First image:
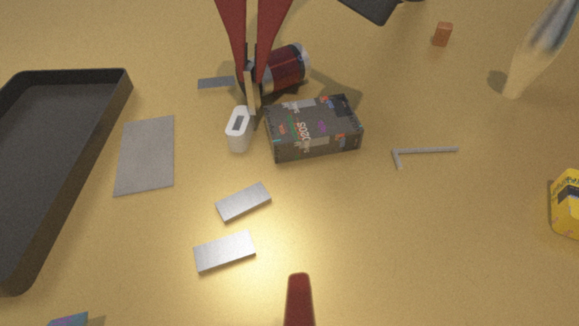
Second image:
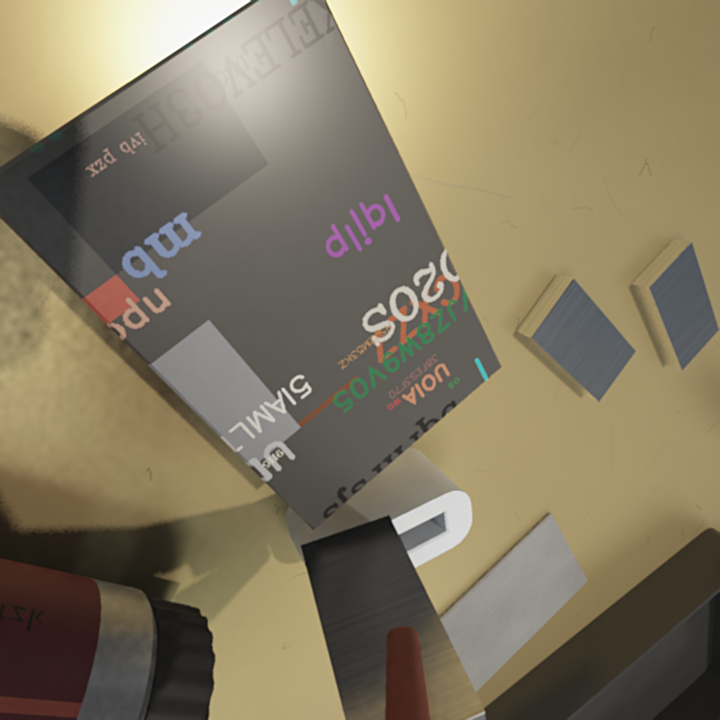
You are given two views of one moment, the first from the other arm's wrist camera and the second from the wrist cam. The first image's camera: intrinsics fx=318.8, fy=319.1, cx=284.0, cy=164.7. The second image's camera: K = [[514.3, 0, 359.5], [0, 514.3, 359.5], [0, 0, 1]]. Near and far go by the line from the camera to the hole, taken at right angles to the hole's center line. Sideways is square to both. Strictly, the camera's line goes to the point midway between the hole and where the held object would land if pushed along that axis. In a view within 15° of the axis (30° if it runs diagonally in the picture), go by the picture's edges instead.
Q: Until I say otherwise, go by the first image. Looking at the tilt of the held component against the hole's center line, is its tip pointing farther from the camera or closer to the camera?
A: Closer
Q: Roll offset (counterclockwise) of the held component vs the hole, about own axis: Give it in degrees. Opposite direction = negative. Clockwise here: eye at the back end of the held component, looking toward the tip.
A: 0
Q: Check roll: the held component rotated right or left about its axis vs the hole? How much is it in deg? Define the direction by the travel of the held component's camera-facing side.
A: 0°
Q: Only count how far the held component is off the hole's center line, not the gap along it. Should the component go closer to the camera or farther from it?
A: Closer
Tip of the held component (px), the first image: (255, 109)
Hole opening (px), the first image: (238, 122)
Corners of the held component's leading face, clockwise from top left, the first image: (254, 104), (260, 104), (255, 115), (249, 115)
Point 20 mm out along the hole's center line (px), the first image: (234, 104)
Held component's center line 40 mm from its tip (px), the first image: (249, 68)
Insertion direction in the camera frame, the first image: [0.03, 0.65, 0.76]
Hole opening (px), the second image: (411, 540)
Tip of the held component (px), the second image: (347, 539)
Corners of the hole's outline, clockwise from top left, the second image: (372, 549), (445, 512), (447, 532), (376, 569)
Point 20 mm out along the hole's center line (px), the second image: (461, 602)
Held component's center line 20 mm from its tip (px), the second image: (377, 621)
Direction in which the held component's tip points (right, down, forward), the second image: [-0.29, -0.43, 0.85]
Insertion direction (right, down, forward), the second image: [-0.43, -0.34, 0.84]
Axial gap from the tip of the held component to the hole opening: 2.9 mm
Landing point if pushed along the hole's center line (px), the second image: (341, 530)
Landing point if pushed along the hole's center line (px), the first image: (255, 112)
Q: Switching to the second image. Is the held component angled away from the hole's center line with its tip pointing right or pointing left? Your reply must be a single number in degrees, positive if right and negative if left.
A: 10
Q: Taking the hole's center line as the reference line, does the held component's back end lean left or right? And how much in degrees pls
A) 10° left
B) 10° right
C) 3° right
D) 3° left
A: A
